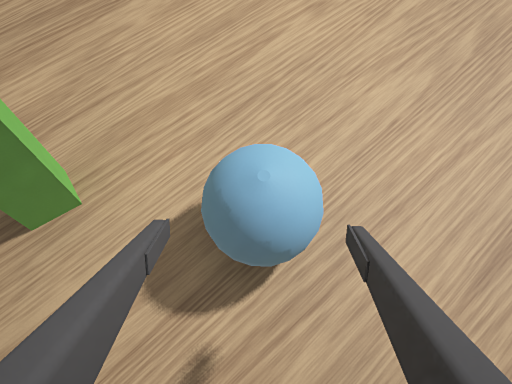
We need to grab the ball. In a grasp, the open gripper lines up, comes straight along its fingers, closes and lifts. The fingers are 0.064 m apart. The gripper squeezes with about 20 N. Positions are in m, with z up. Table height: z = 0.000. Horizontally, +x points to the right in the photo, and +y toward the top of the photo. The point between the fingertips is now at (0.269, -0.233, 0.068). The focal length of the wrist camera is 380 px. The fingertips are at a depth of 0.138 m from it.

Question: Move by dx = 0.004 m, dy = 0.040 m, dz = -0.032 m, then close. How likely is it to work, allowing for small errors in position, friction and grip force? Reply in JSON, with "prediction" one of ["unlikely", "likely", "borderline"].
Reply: {"prediction": "likely"}

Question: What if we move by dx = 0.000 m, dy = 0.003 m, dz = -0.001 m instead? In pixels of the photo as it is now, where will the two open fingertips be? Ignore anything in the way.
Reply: (171, 219) and (344, 225)

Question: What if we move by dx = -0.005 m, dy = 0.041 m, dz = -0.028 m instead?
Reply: (178, 168) and (312, 173)

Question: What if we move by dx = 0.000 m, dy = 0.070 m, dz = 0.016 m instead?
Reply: (179, 52) and (336, 57)

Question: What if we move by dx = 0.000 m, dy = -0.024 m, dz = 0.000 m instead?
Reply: (162, 295) and (353, 302)
